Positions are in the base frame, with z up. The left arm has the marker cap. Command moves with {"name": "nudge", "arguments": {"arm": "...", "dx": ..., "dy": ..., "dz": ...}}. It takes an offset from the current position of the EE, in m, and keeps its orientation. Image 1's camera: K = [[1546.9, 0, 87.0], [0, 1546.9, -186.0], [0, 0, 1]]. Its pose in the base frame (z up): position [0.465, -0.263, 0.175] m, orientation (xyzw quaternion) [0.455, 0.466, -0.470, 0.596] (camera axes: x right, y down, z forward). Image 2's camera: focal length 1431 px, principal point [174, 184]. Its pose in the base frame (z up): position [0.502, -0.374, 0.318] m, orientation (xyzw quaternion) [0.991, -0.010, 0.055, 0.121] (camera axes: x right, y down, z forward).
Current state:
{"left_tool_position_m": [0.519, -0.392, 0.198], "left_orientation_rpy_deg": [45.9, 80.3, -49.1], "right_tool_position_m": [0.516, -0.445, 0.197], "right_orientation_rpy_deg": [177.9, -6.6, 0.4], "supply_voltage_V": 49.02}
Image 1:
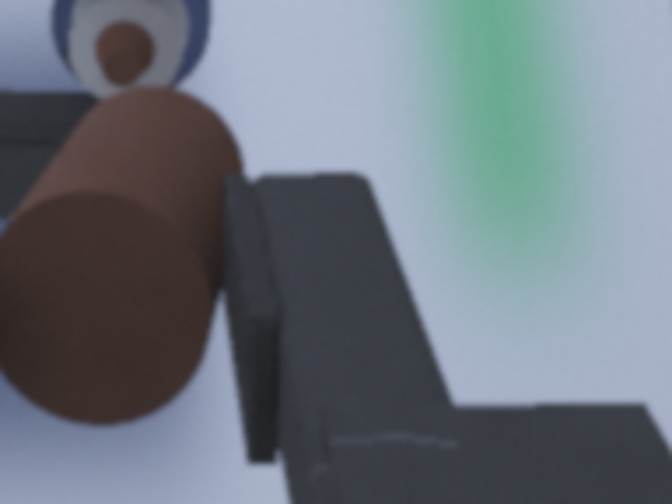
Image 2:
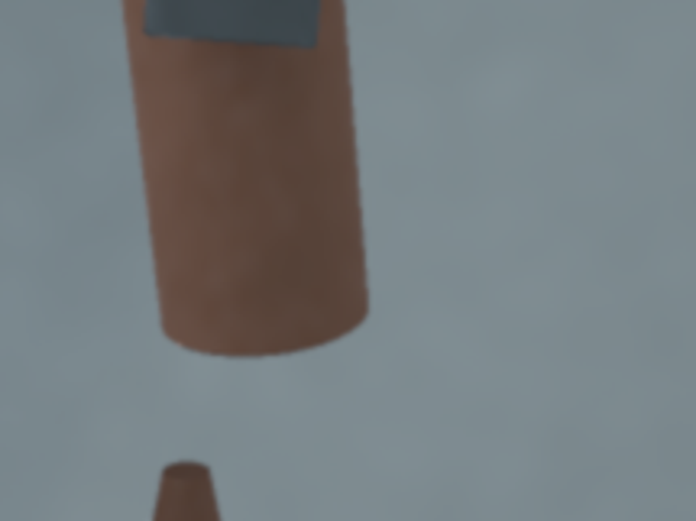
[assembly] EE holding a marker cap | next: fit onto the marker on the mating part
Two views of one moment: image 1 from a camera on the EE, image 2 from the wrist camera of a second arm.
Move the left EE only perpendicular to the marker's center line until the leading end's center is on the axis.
{"name": "nudge", "arguments": {"arm": "left", "dx": -0.008, "dy": 0.000, "dz": 0.003}}
